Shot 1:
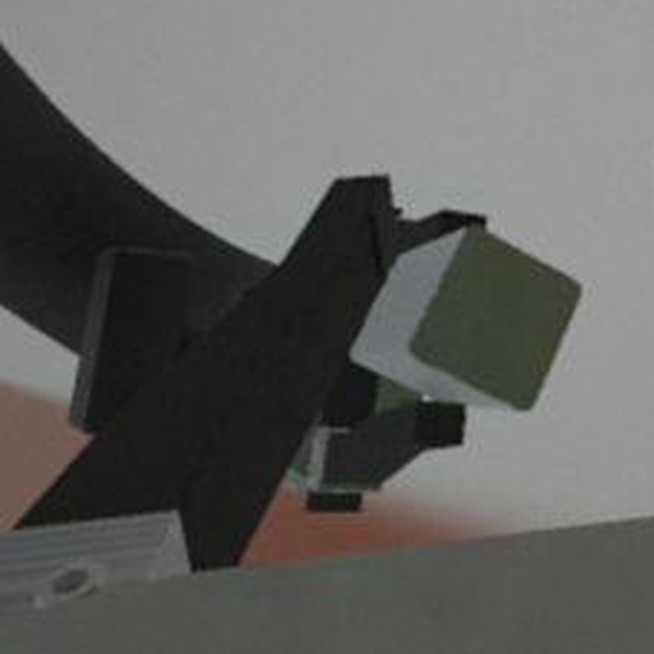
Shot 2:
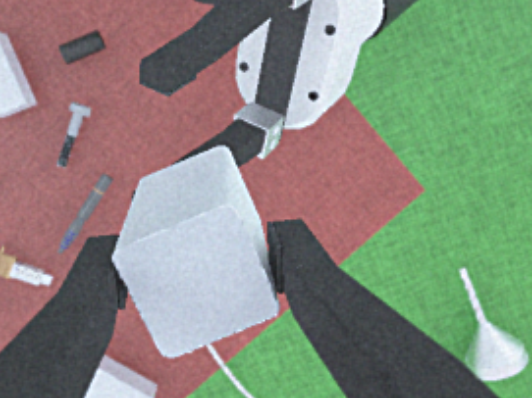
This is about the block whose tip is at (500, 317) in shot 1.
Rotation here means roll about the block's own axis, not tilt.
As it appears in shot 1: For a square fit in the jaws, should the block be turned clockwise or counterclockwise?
Counterclockwise
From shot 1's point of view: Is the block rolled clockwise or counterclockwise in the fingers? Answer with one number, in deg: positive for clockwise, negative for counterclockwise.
20
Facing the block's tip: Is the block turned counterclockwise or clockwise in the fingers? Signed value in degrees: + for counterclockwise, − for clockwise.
-20
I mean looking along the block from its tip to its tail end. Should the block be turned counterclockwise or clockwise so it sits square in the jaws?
Counterclockwise
